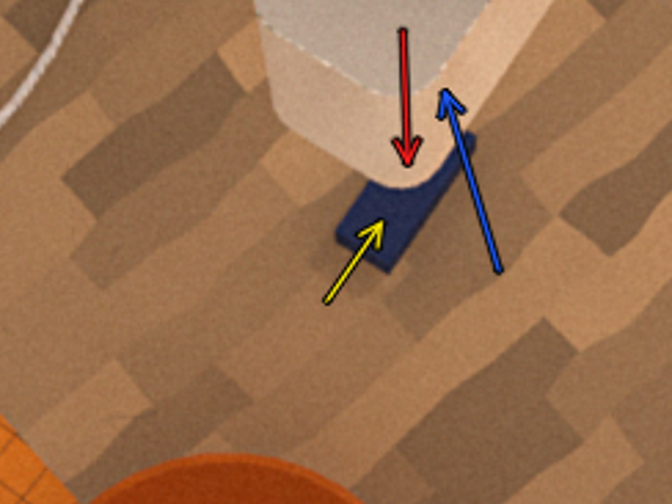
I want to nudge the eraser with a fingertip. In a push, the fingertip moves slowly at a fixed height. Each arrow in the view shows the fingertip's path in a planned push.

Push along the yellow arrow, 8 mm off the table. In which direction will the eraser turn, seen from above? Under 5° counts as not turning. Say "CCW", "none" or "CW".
none
